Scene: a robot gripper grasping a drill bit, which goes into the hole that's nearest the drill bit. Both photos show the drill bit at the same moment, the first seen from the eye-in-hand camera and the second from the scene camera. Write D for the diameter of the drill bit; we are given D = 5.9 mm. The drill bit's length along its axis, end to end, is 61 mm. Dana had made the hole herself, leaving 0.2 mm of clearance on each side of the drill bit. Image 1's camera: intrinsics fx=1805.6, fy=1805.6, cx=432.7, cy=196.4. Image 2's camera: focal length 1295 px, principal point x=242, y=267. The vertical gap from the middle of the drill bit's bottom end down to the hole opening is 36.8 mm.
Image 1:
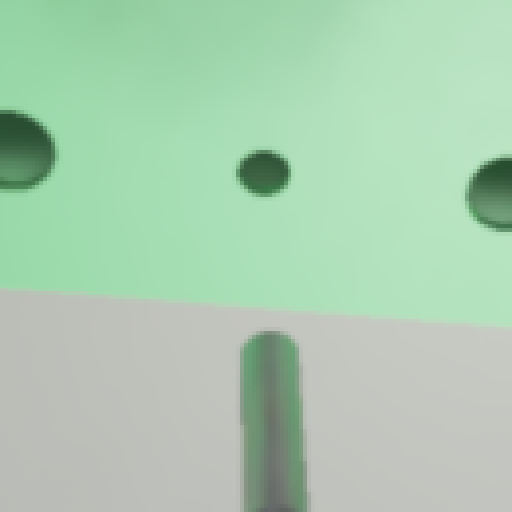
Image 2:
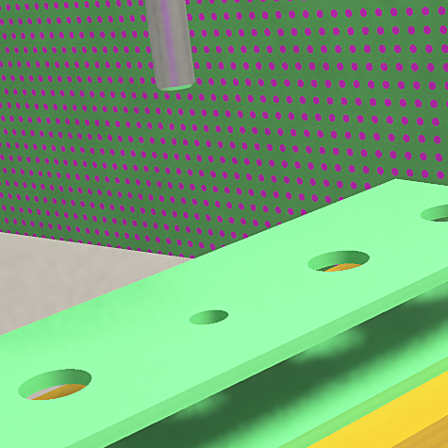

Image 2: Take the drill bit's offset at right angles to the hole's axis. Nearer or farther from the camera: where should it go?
nearer
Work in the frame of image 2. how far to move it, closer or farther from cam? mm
closer, 1.3 mm
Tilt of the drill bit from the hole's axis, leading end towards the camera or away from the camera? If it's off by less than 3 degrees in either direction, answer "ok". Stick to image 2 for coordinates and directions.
ok
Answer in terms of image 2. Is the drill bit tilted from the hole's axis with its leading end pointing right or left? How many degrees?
2 degrees left
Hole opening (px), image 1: x=264, y=173
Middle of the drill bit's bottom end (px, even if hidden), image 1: x=269, y=351
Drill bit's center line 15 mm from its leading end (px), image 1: x=273, y=445
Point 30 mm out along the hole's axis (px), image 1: x=258, y=318
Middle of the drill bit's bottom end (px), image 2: x=176, y=87
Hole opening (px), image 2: x=208, y=317
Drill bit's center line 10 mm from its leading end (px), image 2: x=167, y=21
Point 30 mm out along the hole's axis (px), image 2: x=180, y=133
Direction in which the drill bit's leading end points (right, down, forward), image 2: [0.11, 0.95, 0.29]
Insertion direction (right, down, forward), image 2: [0.14, 0.94, 0.32]
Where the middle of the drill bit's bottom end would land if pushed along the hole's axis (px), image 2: x=211, y=313
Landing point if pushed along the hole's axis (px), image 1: x=274, y=168
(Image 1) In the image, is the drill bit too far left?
No
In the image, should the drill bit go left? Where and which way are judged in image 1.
Yes
